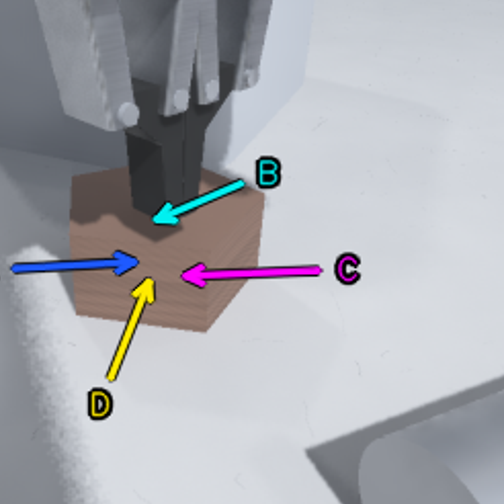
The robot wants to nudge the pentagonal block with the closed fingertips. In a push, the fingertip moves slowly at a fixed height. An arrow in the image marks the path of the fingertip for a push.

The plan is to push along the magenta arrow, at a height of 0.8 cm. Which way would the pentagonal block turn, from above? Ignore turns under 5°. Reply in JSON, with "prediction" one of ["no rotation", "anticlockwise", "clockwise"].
{"prediction": "clockwise"}
